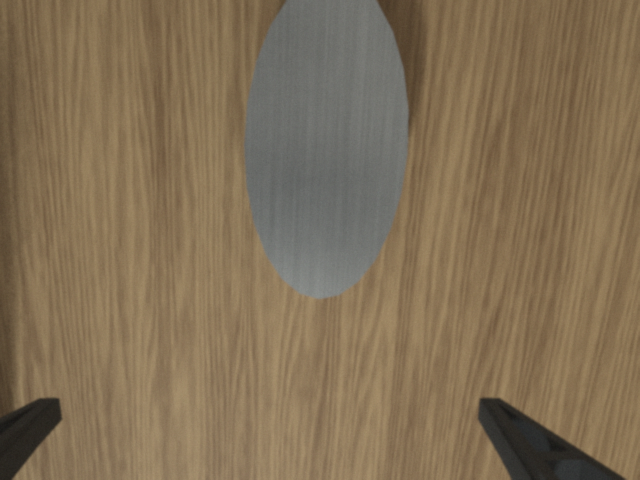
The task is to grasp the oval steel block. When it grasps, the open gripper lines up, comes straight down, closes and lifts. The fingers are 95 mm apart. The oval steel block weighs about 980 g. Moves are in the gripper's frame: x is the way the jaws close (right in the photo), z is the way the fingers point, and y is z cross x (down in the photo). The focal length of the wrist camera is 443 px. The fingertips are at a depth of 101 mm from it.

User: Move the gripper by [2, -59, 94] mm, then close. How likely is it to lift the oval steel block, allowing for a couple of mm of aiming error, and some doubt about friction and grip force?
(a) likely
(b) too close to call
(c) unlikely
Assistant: a
